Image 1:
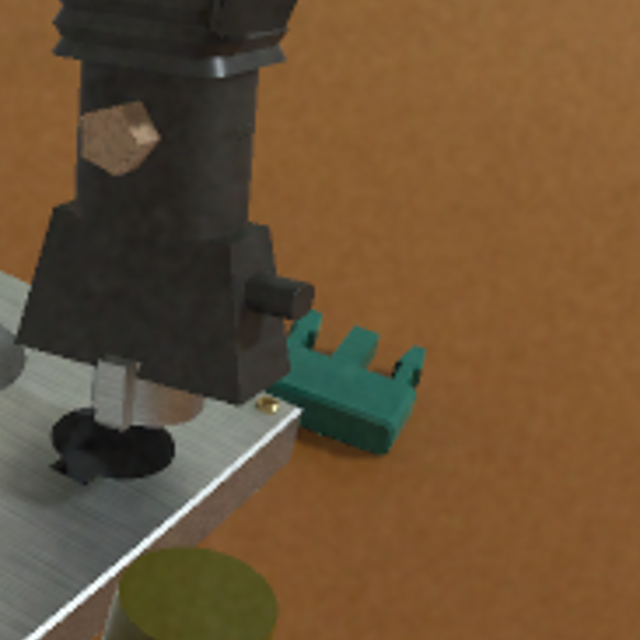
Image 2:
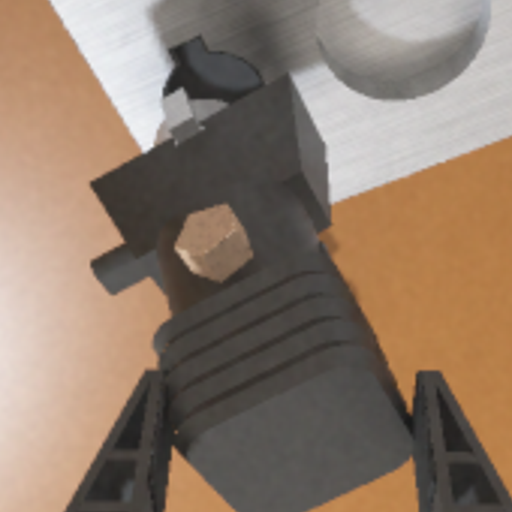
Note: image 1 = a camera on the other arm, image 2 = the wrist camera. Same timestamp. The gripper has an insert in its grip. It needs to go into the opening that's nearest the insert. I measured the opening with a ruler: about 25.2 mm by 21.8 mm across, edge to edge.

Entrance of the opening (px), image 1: (113, 441)
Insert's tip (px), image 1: (147, 404)
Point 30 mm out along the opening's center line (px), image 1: (136, 304)
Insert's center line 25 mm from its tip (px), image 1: (156, 276)
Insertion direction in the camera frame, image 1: [-0.09, 0.90, 0.44]
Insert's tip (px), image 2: (201, 140)
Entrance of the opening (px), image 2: (215, 101)
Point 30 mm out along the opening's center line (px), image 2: (214, 176)
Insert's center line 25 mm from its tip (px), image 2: (224, 208)
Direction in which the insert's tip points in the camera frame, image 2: [-0.23, -0.71, 0.67]
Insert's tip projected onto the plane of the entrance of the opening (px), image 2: (202, 117)
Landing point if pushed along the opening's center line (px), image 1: (140, 446)
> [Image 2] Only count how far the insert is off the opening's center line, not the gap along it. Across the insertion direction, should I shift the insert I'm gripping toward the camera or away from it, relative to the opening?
I should shift it toward the camera.
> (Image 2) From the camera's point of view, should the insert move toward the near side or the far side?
Toward the near side.
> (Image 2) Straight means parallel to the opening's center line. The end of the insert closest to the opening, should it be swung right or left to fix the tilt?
It should be swung right.
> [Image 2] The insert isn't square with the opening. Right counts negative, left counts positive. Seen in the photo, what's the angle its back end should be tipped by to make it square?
12°
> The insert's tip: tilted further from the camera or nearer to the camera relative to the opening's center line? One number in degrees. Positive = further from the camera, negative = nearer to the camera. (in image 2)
-2
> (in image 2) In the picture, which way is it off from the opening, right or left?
left
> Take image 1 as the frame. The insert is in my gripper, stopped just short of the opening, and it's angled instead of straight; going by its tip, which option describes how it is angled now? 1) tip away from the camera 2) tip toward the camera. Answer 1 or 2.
2
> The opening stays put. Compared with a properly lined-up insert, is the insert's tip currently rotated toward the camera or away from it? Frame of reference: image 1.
The tip is rotated 10° toward the camera.
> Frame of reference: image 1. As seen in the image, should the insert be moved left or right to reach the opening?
Left
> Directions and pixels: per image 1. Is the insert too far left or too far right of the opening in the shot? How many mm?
Right, 5 mm
